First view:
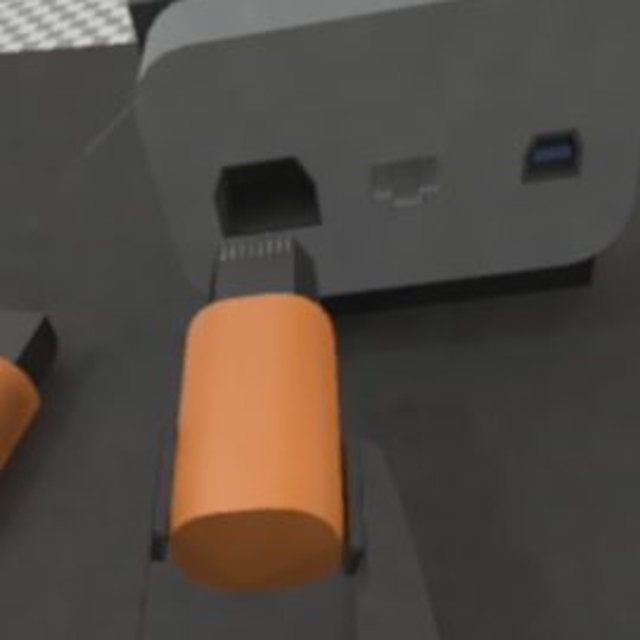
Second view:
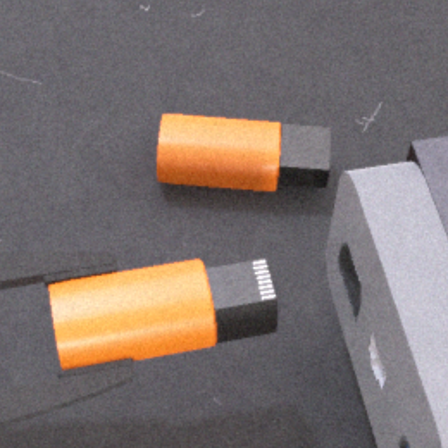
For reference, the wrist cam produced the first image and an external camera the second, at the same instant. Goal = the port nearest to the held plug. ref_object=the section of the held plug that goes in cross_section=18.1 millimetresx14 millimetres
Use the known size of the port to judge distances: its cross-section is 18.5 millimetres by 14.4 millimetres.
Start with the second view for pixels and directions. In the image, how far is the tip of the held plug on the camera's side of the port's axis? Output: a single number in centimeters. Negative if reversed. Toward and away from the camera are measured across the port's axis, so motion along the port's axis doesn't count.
+0.01
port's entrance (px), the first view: [265, 197]
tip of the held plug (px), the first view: [263, 273]
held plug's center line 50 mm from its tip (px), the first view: [257, 505]
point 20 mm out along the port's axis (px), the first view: [263, 264]
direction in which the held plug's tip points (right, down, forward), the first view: [0.02, -0.78, 0.62]
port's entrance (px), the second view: [350, 277]
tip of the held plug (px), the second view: [270, 291]
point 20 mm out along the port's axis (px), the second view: [280, 289]
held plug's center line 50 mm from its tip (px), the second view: [85, 323]
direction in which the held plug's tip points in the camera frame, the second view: [0.97, -0.16, 0.20]
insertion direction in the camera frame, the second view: [0.97, -0.16, 0.20]
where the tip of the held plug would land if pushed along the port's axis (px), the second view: [350, 277]
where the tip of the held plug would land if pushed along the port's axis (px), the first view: [265, 197]
